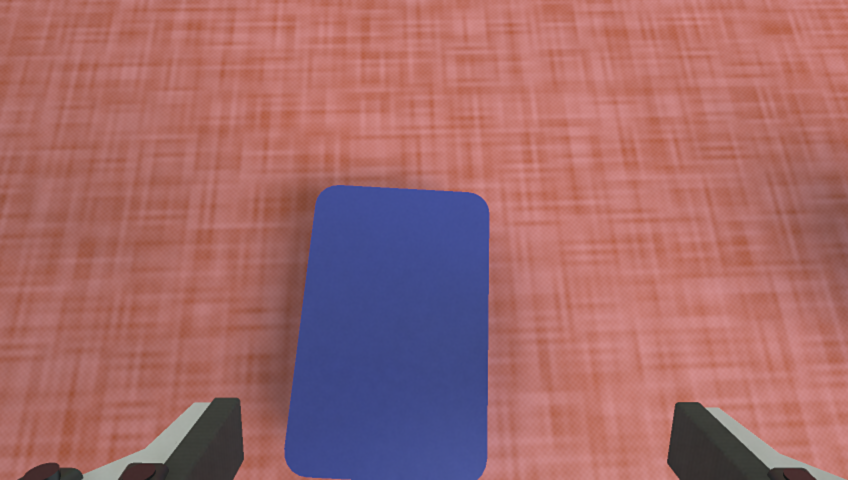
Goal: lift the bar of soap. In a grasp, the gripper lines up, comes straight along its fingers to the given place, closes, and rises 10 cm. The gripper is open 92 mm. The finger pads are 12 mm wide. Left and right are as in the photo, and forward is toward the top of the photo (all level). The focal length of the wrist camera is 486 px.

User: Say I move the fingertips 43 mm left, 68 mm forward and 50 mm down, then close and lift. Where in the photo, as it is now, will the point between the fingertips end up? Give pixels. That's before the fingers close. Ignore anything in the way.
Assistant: [321, 216]

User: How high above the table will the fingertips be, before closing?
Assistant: 10 mm

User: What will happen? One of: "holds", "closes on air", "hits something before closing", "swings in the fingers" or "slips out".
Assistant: hits something before closing

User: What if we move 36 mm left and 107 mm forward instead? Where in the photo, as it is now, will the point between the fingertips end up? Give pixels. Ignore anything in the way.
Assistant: [321, 24]

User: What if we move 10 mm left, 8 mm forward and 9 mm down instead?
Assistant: [410, 392]

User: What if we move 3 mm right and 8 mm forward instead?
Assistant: [470, 394]

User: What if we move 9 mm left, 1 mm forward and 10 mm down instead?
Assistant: [415, 424]
